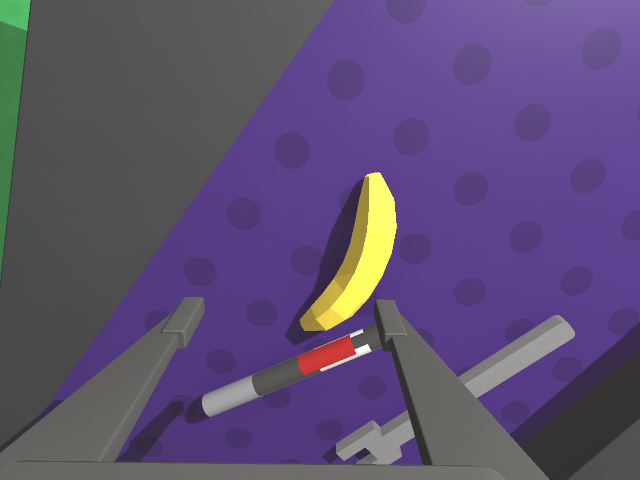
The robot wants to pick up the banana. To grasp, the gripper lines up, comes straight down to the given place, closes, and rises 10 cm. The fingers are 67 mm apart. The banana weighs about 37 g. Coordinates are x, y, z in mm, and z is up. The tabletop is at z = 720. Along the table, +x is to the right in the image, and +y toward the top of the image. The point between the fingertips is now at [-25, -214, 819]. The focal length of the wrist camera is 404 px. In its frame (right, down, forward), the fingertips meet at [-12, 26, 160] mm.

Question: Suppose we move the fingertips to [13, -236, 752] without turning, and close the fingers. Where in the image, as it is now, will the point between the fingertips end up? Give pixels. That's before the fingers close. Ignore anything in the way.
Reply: [364, 282]

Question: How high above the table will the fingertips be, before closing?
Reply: 32 mm

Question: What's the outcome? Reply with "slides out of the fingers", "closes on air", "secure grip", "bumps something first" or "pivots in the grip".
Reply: closes on air

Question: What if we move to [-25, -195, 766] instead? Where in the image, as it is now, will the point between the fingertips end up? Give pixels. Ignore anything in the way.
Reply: [295, 220]

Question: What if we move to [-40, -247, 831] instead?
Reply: [251, 394]

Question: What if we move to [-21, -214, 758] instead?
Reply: [304, 250]

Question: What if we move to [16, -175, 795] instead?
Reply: [387, 194]
